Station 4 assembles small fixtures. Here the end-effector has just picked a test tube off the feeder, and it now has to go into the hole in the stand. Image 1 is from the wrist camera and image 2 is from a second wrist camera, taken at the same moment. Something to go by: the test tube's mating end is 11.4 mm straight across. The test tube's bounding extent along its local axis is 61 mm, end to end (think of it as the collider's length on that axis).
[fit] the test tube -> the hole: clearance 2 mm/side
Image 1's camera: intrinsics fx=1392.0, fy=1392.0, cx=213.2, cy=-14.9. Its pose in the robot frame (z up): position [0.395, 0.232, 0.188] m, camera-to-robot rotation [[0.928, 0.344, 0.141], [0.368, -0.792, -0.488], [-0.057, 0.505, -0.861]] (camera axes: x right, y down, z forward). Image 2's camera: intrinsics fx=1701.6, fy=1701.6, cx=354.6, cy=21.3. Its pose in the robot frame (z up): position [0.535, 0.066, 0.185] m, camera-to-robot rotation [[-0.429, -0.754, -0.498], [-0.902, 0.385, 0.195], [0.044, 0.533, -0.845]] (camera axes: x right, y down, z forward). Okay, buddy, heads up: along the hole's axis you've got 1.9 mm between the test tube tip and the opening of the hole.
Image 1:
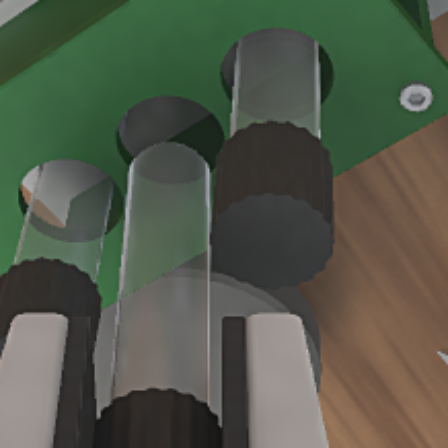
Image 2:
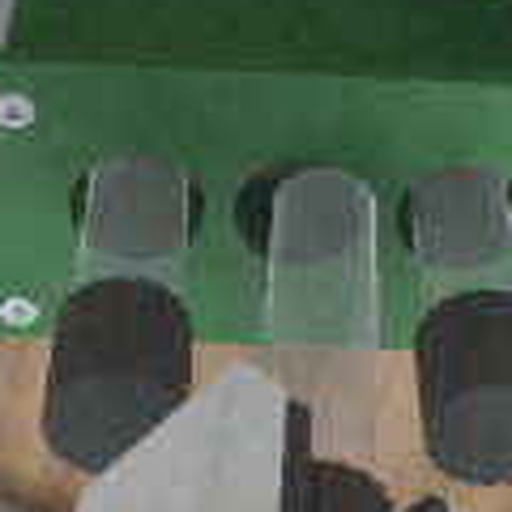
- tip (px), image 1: (169, 172)
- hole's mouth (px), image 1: (170, 140)
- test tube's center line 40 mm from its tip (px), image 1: (160, 387)
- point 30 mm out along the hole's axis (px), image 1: (149, 289)
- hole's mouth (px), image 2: (300, 213)
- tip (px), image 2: (324, 203)
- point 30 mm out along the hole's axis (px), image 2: (305, 402)
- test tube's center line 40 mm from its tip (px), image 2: (317, 461)
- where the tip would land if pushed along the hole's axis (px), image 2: (324, 192)
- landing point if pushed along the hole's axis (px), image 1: (170, 163)
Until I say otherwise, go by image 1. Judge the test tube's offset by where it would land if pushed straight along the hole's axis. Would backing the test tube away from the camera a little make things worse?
Yes
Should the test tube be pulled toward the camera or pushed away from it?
pulled
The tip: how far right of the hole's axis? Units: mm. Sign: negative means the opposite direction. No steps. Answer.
0.5
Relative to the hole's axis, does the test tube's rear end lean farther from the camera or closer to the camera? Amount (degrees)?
closer, 1 degree
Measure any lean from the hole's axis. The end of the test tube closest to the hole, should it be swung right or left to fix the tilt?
It should be swung right.
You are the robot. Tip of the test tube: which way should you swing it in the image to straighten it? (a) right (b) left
a
